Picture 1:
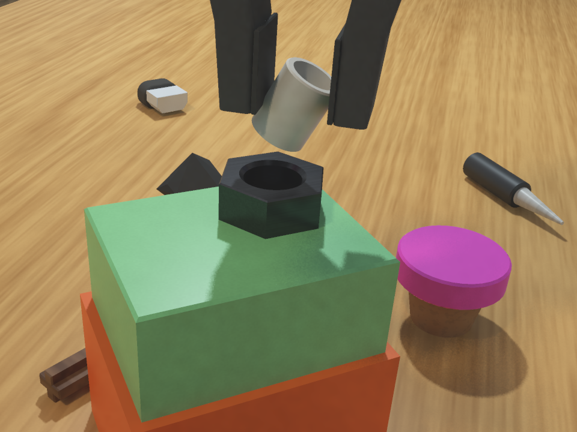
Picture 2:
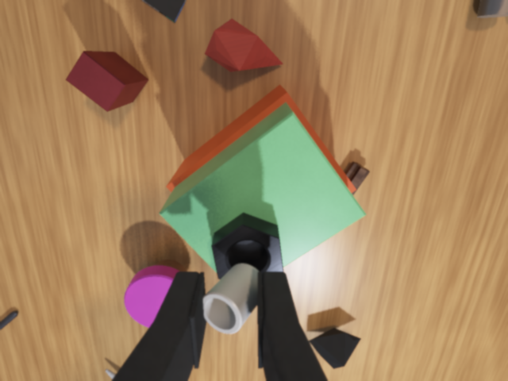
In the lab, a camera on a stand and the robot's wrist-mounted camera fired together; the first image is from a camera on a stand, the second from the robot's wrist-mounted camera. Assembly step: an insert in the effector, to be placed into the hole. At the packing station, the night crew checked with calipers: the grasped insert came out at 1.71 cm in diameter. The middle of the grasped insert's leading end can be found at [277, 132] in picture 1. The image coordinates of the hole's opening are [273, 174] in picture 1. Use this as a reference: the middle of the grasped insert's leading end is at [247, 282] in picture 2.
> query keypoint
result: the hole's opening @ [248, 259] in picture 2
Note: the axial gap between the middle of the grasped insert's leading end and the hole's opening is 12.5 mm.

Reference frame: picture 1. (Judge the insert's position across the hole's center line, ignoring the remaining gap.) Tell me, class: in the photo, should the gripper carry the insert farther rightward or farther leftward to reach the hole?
It should carry it farther leftward.
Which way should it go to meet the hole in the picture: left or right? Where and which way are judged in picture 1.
Left
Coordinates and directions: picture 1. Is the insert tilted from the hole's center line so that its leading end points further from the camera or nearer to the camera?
Further
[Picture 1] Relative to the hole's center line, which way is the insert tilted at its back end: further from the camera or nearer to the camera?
Nearer
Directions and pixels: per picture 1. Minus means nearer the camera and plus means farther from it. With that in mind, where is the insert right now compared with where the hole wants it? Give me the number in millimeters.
+2.7 mm
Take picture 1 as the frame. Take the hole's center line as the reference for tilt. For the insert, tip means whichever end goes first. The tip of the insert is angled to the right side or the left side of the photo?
It is angled to the left side.
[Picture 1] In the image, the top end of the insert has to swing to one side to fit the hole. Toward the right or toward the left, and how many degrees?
Toward the left, 26.1°
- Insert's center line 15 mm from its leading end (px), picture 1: [303, 91]
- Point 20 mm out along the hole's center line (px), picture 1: [276, 111]
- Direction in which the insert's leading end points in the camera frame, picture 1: [-0.49, 0.70, 0.52]
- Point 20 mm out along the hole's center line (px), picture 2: [247, 288]
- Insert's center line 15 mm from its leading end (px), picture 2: [228, 304]
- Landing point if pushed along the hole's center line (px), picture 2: [247, 264]
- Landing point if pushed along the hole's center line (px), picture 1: [275, 170]
